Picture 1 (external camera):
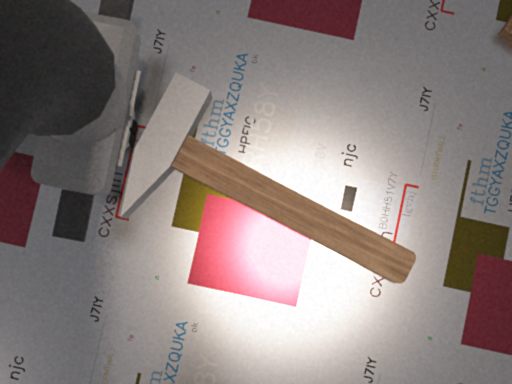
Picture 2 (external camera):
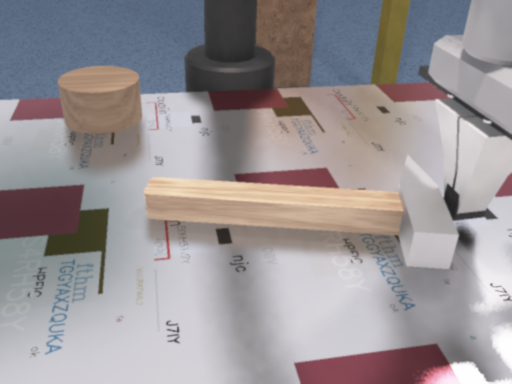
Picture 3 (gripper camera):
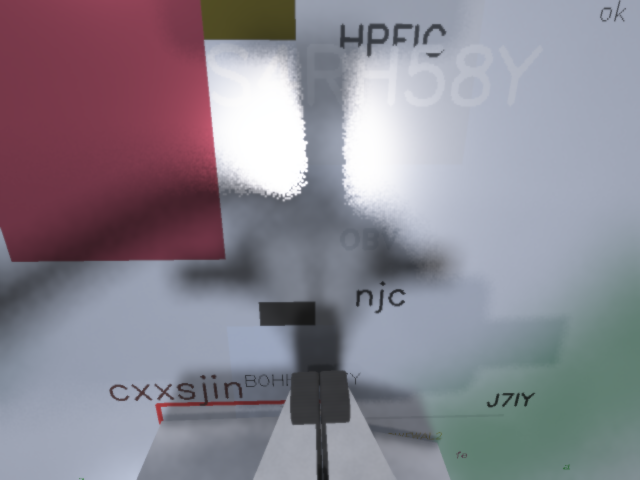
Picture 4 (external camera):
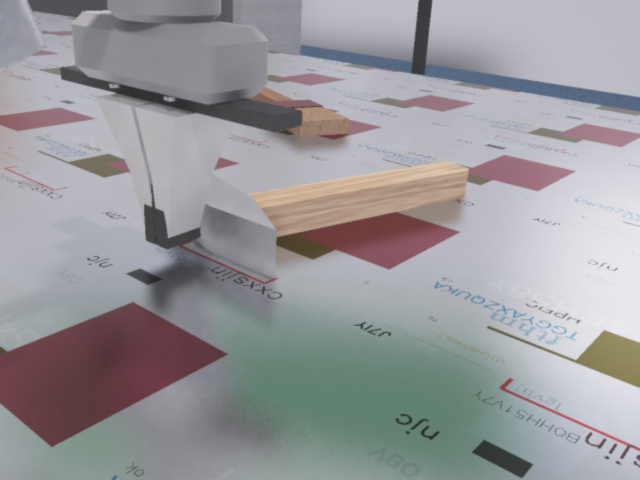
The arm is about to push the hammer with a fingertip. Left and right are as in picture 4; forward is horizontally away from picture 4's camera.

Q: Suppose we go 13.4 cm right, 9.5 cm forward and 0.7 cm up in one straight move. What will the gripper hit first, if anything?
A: The hammer
